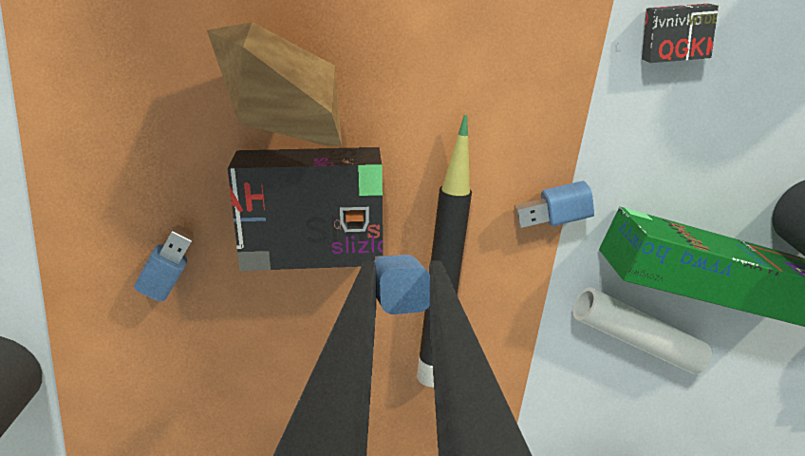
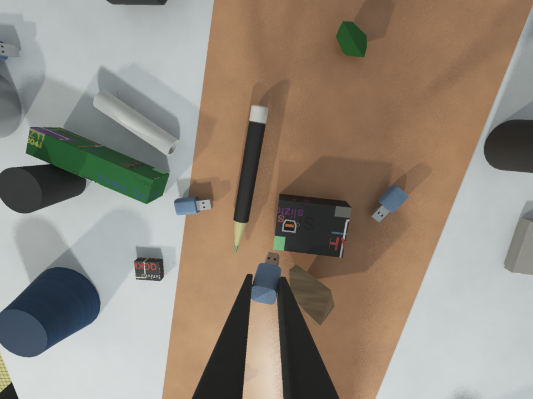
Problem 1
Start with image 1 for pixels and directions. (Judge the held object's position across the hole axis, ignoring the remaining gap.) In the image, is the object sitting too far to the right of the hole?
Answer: Yes
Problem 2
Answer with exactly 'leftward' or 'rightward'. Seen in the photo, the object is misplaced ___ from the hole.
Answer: rightward
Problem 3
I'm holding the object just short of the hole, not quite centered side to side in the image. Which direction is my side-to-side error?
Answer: Rightward.
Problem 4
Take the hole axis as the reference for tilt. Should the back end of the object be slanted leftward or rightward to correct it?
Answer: It should be slanted leftward.
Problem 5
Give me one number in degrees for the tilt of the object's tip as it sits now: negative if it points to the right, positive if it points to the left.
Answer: +6°
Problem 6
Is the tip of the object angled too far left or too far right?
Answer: Too far left
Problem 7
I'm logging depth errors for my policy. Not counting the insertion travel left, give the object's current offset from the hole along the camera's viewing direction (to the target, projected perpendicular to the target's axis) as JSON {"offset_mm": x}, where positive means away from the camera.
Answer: {"offset_mm": -4.0}
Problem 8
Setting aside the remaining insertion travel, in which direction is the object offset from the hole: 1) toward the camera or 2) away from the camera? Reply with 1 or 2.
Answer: 1
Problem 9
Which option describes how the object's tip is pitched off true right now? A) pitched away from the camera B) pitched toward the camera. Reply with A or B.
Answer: A
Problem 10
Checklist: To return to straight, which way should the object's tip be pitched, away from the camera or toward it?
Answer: The tip should be pitched 16° toward the camera.
